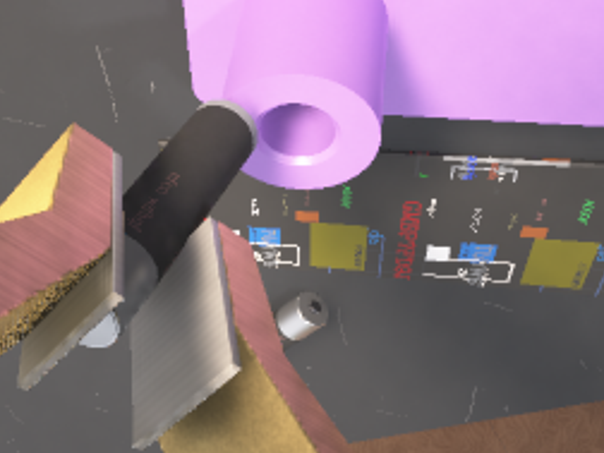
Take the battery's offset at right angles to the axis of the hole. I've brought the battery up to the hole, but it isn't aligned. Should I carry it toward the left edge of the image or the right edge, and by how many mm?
The right edge, 10.6 mm
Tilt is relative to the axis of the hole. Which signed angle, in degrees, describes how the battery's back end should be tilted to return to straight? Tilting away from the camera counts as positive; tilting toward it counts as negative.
+12°
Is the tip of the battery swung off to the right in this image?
Yes.
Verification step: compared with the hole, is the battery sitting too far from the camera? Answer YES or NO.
NO
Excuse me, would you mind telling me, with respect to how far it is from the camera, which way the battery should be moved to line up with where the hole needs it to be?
Farther from the camera
